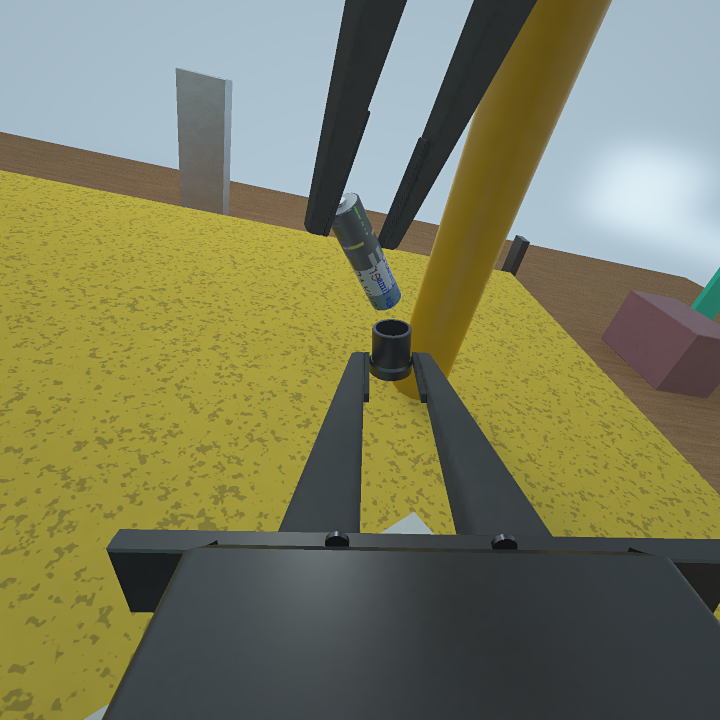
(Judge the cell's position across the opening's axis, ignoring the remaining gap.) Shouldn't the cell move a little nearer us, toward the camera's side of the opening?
Yes
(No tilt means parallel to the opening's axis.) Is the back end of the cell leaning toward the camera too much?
Yes
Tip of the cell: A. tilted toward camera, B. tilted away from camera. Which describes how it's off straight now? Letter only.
B
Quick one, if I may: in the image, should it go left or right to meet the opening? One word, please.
right
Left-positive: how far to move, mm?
-3 mm
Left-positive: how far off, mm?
3 mm
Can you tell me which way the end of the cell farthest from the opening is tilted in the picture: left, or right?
Left
